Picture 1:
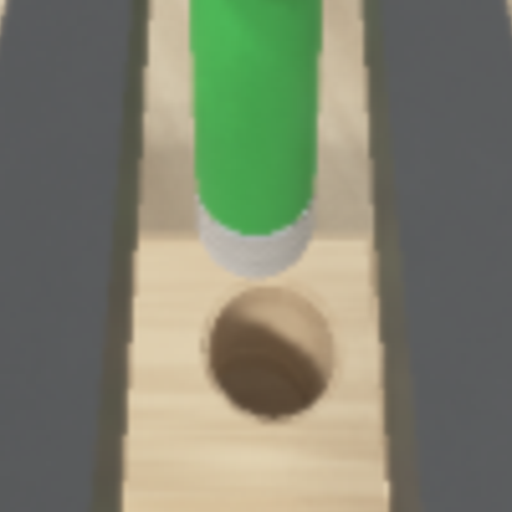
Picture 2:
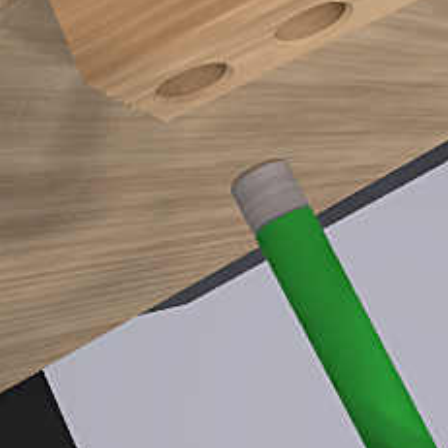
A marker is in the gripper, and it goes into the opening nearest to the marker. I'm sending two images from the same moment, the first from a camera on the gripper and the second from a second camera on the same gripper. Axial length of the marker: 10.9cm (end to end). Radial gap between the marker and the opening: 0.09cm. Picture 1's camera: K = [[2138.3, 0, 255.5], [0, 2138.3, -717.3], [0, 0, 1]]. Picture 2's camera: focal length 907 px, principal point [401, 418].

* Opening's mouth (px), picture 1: [273, 347]
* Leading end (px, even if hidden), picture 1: [256, 223]
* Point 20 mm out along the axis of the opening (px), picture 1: [292, 269]
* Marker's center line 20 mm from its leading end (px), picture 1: [256, 134]
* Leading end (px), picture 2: [256, 172]
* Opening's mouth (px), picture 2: [193, 84]
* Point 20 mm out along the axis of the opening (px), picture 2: [235, 184]
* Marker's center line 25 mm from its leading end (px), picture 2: [317, 287]
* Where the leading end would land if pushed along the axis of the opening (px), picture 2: [220, 83]
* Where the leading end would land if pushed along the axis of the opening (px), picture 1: [240, 296]
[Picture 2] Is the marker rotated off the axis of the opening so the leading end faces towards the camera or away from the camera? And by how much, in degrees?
1.3° away
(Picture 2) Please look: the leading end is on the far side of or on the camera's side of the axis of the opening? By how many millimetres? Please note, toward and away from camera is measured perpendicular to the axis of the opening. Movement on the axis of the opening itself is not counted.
4.6 mm to the far side
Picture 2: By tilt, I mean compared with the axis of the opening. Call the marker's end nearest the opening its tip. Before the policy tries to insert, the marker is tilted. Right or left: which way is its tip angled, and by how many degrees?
Left, 5.4 degrees
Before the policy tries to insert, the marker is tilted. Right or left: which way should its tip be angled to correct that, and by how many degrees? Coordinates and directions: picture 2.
Right, 5.4 degrees
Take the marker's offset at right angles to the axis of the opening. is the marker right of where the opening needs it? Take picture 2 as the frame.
yes
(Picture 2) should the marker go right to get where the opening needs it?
no
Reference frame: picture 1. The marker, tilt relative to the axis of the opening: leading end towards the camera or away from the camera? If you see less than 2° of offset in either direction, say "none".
none
